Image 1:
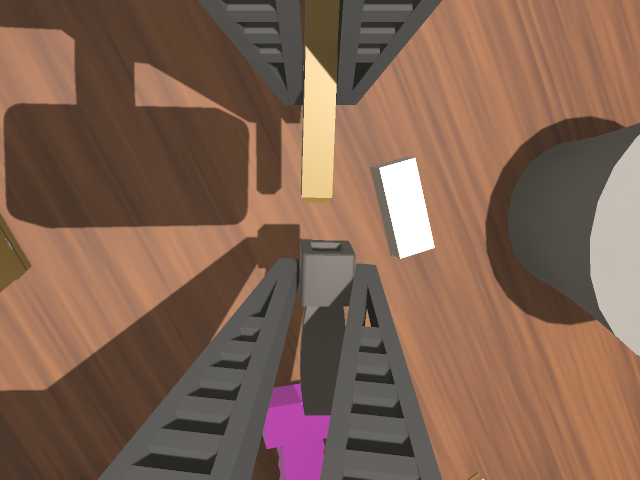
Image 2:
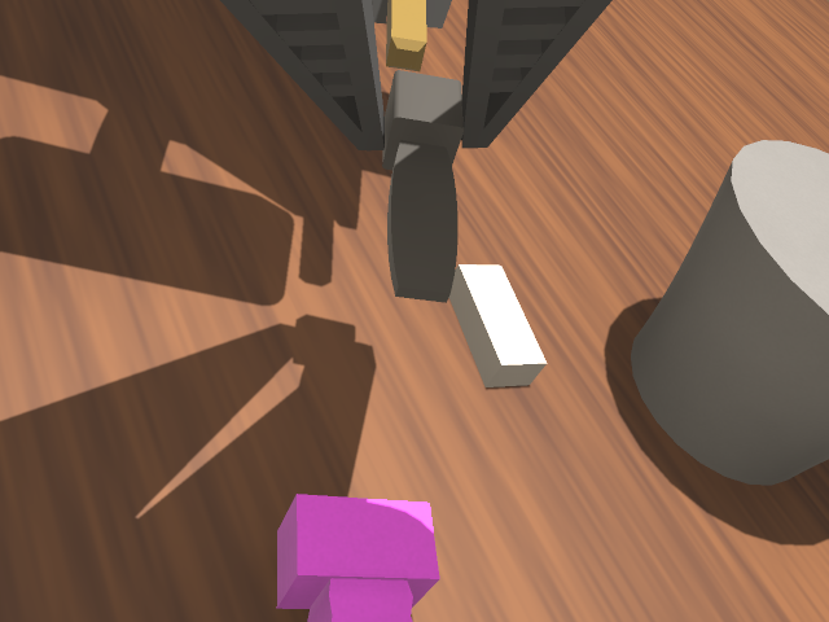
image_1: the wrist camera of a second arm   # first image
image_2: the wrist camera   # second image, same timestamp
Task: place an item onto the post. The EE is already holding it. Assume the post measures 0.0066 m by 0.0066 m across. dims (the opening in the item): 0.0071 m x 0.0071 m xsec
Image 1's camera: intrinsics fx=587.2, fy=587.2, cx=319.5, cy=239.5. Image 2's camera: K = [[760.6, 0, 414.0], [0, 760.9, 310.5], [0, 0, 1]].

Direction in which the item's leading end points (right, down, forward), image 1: [0.04, -0.96, -0.27]
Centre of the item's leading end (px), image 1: (327, 246)
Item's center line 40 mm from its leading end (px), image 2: (422, 280)
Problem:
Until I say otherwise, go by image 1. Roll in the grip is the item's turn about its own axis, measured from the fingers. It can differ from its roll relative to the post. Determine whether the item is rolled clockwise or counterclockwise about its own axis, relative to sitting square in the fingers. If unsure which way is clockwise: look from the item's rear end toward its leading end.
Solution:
Clockwise
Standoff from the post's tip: 10.6 mm
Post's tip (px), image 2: (405, 59)
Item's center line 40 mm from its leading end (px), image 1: (320, 403)
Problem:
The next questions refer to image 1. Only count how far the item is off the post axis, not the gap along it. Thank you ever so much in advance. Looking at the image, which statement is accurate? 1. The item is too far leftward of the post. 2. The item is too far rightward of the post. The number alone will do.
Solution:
2
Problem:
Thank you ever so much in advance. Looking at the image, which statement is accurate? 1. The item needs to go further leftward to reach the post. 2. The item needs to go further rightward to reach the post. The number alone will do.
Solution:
1
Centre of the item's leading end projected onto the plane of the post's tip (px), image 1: (328, 200)
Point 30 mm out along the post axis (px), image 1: (311, 326)
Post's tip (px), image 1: (315, 200)
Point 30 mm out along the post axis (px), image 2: (405, 174)
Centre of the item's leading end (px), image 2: (421, 101)
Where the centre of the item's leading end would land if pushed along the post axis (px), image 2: (421, 63)
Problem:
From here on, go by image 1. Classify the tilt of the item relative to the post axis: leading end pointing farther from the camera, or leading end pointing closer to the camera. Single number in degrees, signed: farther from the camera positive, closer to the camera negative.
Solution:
-0.7
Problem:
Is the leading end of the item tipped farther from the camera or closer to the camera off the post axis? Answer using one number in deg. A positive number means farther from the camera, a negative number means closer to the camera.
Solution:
-0.7
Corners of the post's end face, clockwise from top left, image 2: (397, 48), (418, 51), (414, 69), (393, 66)
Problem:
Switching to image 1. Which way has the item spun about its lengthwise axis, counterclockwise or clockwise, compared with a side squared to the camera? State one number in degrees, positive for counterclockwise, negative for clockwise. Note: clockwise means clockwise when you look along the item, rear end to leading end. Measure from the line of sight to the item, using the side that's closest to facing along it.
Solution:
-6.0
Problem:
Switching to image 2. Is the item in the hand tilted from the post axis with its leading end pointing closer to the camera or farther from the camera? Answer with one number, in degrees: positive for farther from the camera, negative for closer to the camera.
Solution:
-0.7
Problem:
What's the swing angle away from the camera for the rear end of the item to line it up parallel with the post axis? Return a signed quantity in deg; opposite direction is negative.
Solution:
-0.7
